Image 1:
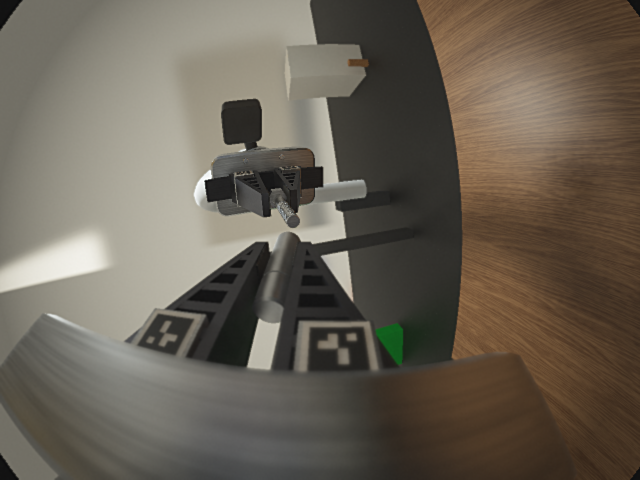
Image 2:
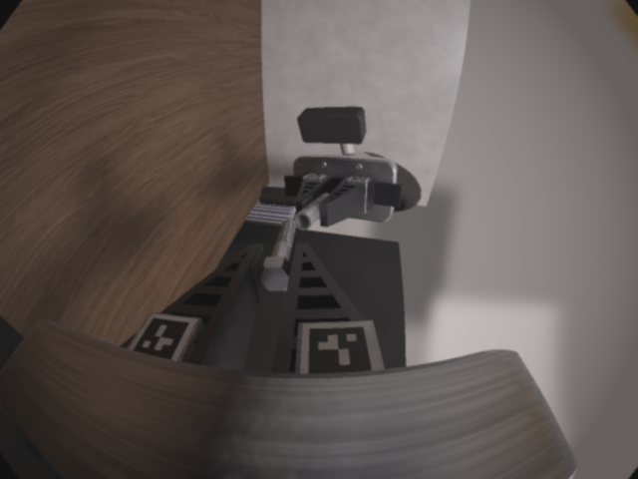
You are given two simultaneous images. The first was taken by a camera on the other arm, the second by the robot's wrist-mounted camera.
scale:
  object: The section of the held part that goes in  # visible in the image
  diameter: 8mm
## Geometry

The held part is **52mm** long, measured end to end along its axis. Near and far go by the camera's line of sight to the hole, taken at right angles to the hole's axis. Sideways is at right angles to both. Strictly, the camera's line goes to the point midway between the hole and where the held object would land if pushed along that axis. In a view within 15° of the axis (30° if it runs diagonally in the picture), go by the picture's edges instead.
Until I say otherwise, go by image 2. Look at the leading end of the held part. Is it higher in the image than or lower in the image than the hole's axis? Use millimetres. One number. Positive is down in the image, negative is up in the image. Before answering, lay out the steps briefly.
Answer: Tip at x=288, y=225, hole at x=302, y=221
Gap along the axis ≈ 16.9 mm
Pushed straight in, it lands at x=301, y=215
Its miss has a component of 5.3 px up in the image
Scale that way ≈ 1.58 px/mm
Offset = 5.3 / 1.58 = 3.4 mm
So: -3.4
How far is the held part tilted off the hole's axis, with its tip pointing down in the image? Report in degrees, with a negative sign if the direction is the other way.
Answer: -14
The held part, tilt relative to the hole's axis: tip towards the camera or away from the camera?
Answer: away
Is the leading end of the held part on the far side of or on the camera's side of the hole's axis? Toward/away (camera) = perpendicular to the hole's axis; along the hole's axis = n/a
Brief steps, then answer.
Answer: Image 2: tip at x=288, y=225, hole at x=302, y=221
Image 1: tip at x=293, y=221, hole at x=288, y=242
Let g be the gap along the axis, d the offset away from image 2's camera, and s the offset downward in image 2
s ≈ -3.4 mm
In image 2 it looks 7.3 mm out along the axis: 0.55 g + 0.83 d + 0.02 s = 7.3
In image 1 it looks 11.6 mm out along the axis: 0.48 g - 0.36 d - 0.8 s = 11.6
Solving: g = 16.8 mm, d = -2.3 mm
So: camera's side
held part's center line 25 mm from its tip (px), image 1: x=283, y=207
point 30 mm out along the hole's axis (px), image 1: x=295, y=219
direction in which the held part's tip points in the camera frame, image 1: [0.36, 0.43, -0.83]
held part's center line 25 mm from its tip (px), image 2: x=283, y=246
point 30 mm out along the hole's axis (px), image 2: x=279, y=242
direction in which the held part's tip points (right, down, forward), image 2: [-0.02, -0.45, 0.89]
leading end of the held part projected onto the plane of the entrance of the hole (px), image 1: x=289, y=235
